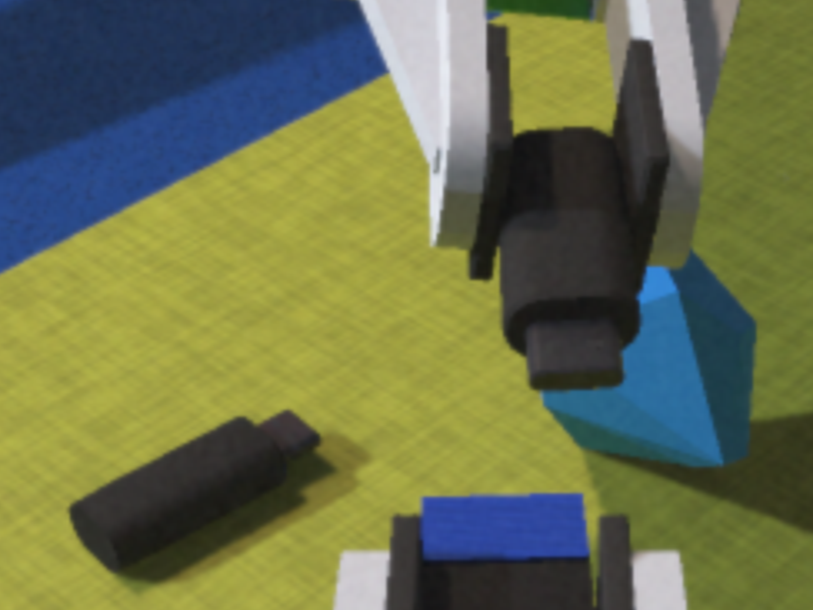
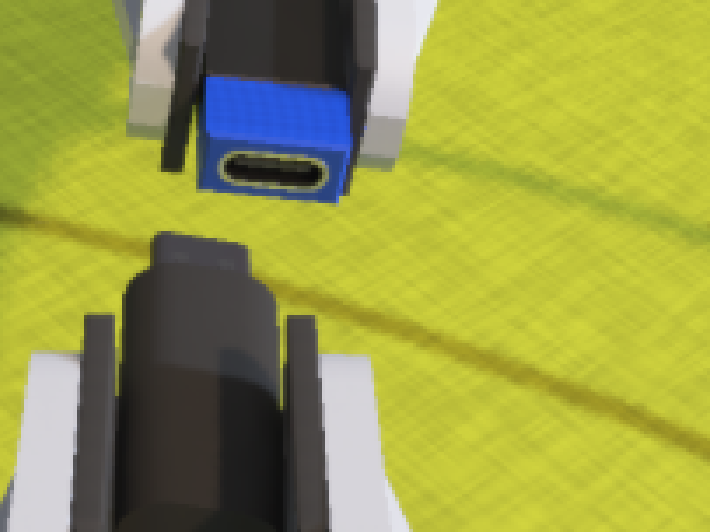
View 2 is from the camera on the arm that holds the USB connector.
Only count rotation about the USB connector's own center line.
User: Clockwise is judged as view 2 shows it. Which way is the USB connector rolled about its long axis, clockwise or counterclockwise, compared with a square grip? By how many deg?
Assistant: clockwise, 11 degrees
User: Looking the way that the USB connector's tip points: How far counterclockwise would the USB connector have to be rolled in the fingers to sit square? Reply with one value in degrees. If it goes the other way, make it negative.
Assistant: 11
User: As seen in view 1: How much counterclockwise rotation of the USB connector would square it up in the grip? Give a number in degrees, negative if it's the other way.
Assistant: -11
